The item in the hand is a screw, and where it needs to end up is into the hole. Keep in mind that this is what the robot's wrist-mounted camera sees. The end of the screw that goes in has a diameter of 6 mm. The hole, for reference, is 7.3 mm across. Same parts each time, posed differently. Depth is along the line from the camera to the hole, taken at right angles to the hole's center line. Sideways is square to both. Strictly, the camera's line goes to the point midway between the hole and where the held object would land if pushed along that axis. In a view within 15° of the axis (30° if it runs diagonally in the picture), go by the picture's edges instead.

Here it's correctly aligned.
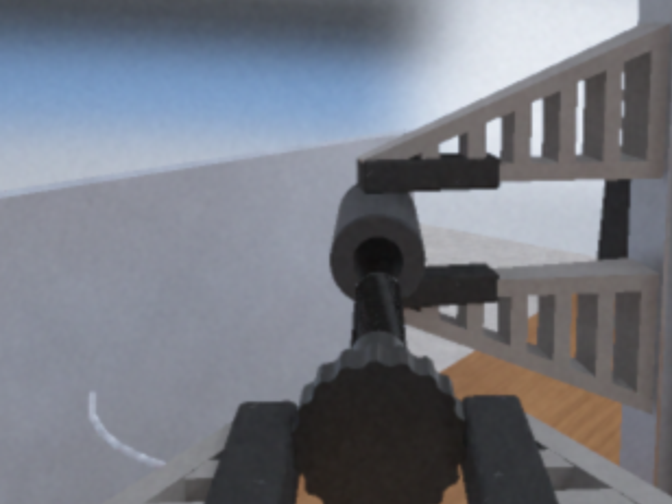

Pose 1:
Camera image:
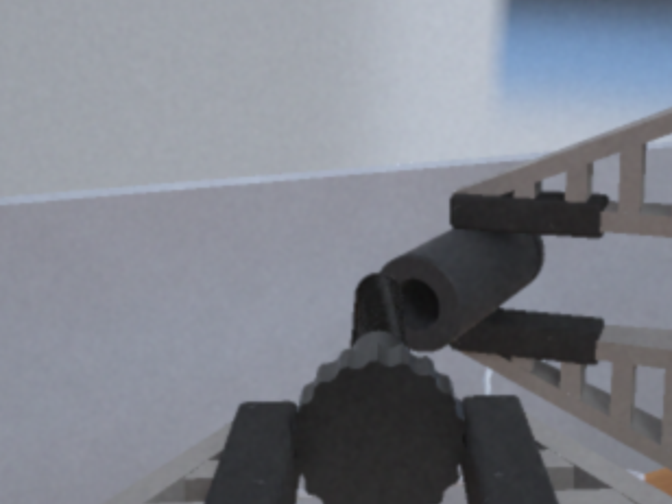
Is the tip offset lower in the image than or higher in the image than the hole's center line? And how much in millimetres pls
3.6 mm higher
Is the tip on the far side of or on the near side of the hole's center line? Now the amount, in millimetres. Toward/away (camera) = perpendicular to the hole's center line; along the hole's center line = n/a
2.2 mm to the near side
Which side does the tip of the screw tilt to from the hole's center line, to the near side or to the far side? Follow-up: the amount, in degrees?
26° to the far side
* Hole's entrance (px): (415, 304)

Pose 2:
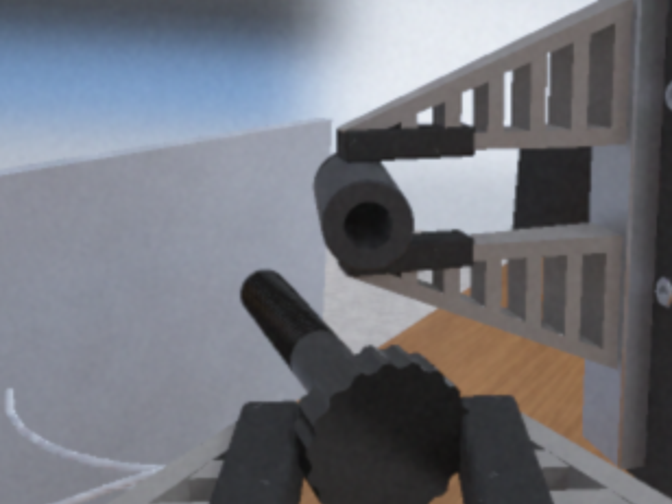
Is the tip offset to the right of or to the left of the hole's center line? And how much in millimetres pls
15.0 mm left
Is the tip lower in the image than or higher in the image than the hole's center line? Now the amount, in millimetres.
2.6 mm lower
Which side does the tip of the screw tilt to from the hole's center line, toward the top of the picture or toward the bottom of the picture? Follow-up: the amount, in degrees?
1° up
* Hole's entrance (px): (368, 225)

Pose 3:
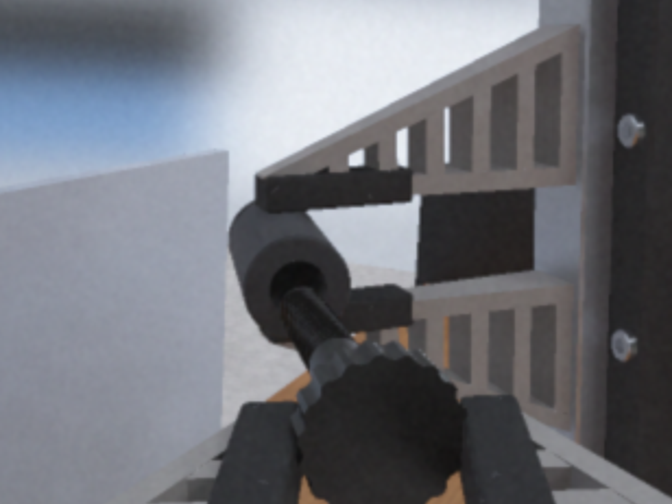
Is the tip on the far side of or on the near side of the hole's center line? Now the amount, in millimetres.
1.9 mm to the far side
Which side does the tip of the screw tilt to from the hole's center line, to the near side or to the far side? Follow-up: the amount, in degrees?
1° to the far side
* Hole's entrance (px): (298, 288)

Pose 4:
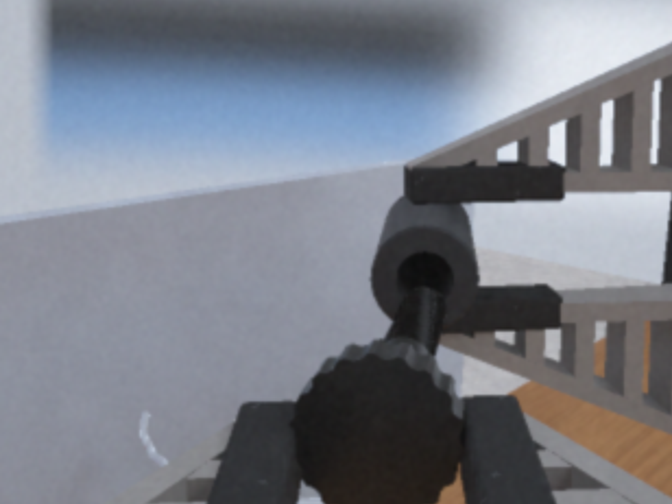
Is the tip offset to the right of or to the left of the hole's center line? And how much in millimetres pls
0.1 mm left
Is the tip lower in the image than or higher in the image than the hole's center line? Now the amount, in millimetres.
3.7 mm lower
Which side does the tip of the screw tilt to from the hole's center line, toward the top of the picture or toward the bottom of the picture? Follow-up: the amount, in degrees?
2° down
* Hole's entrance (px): (424, 279)

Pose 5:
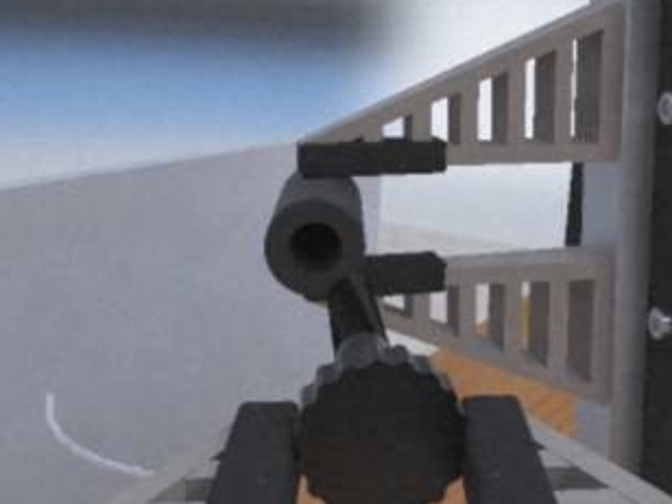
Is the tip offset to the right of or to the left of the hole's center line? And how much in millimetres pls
4.6 mm right
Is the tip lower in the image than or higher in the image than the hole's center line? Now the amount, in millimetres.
3.8 mm lower
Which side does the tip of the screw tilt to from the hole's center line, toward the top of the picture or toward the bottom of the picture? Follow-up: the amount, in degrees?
0°
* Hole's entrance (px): (315, 248)

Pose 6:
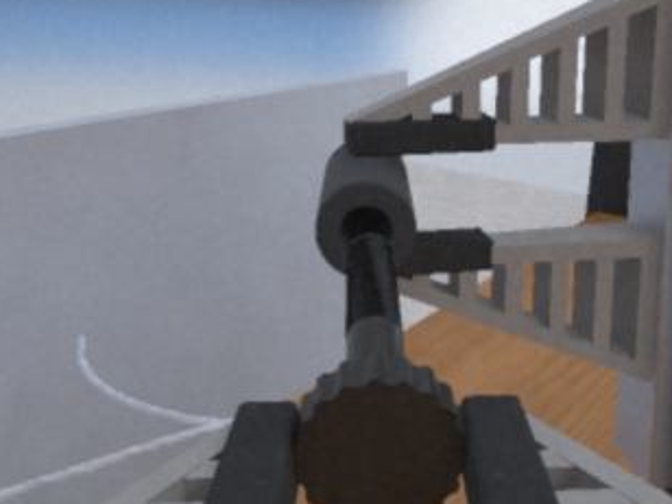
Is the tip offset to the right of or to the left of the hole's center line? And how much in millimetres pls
0.5 mm right
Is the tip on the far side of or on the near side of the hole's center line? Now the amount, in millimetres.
0.1 mm to the near side
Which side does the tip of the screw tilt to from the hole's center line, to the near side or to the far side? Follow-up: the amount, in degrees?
5° to the near side
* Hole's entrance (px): (366, 231)

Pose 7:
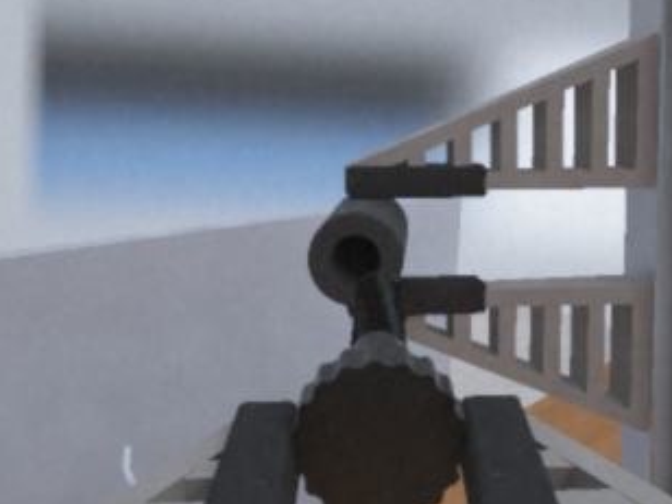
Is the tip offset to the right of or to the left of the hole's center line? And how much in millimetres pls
4.1 mm right
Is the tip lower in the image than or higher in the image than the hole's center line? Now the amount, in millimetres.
1.4 mm lower
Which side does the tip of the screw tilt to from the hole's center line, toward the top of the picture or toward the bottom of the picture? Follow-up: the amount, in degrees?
4° up
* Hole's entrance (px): (355, 260)
